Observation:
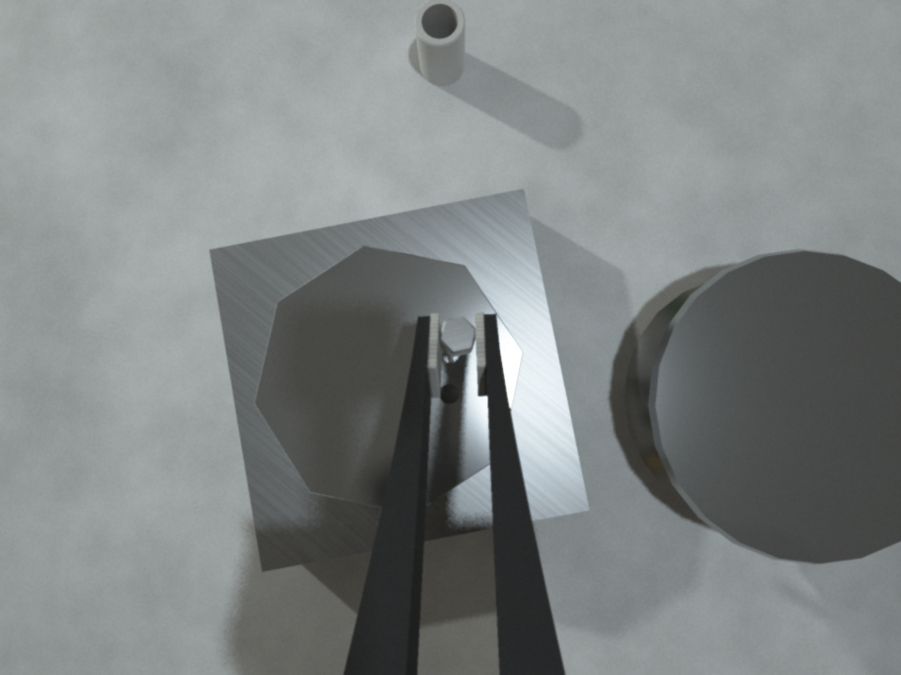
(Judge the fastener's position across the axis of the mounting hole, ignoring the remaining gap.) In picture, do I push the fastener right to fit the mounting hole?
No
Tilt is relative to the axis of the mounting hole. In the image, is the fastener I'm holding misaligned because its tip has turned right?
No
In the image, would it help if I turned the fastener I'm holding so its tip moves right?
Yes
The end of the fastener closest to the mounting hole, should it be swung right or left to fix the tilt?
It should be swung right.
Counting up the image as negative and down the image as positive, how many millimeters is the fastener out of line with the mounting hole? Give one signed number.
-13.7 mm
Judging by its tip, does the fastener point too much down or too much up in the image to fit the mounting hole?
down
